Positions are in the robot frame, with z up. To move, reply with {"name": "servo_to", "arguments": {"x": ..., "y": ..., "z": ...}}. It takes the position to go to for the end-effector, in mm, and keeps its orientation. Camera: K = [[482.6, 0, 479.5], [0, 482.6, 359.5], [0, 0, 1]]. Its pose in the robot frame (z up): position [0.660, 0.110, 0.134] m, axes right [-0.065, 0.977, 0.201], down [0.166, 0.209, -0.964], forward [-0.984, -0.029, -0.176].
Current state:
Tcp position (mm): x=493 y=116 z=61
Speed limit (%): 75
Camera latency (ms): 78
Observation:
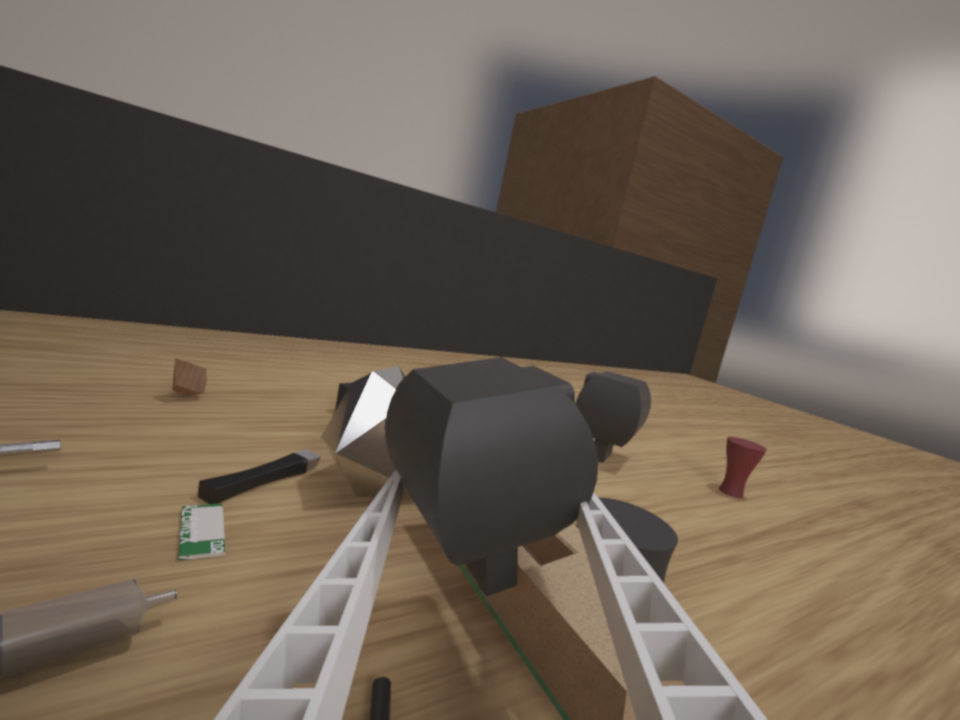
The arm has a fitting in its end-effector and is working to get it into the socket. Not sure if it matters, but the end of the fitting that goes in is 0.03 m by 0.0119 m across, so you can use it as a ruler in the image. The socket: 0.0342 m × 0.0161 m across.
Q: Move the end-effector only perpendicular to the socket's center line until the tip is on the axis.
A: {"name": "servo_to", "arguments": {"x": 470, "y": 134, "z": 67}}
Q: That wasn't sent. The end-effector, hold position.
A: {"name": "servo_to", "arguments": {"x": 493, "y": 116, "z": 61}}
